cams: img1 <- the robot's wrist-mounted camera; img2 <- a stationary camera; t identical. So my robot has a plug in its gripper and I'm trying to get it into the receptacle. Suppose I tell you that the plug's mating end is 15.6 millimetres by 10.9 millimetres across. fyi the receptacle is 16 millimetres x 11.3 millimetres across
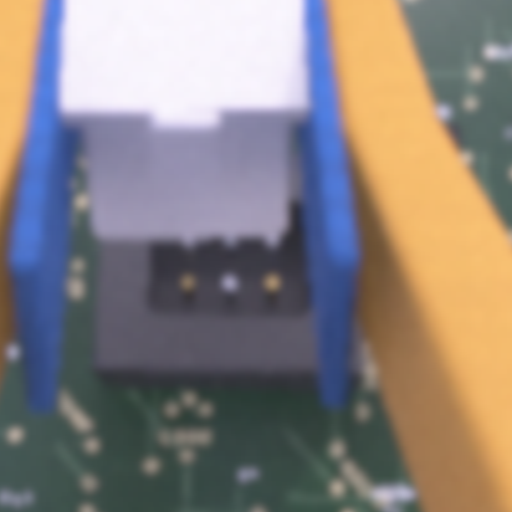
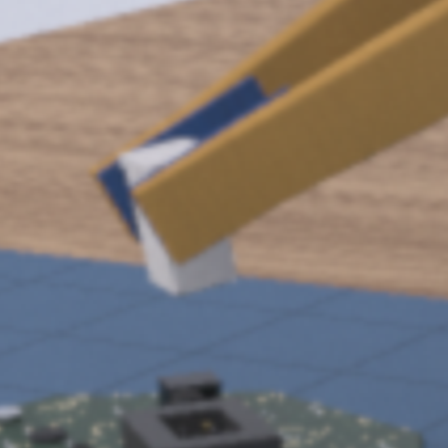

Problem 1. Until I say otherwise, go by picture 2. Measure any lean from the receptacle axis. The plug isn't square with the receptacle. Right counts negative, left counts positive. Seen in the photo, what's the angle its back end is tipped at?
9°
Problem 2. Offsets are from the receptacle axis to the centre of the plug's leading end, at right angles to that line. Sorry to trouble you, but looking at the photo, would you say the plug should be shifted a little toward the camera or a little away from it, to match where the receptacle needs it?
away
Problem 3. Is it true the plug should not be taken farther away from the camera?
No
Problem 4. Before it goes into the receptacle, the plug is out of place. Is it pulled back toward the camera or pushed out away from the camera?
Pulled back
